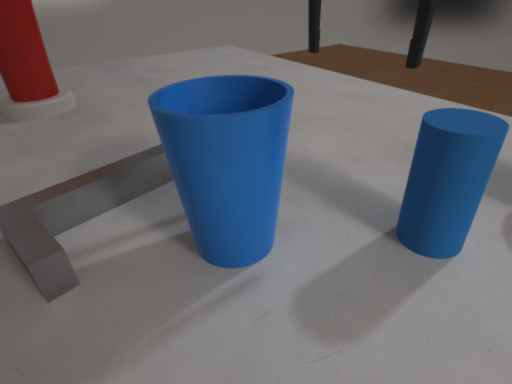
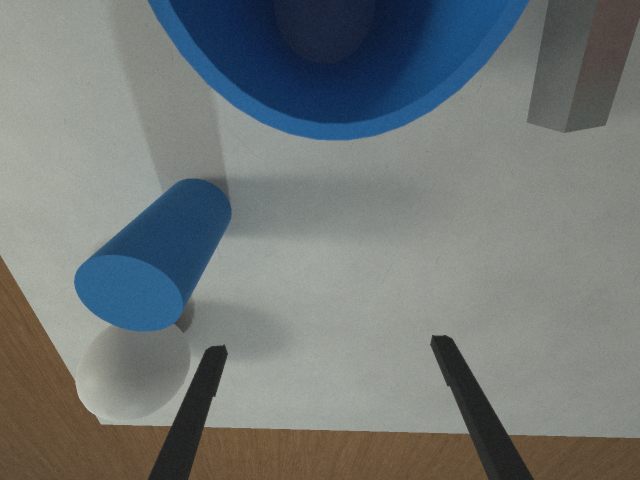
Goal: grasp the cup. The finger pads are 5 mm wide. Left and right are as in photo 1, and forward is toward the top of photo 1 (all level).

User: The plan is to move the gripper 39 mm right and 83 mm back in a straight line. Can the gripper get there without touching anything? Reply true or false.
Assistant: true
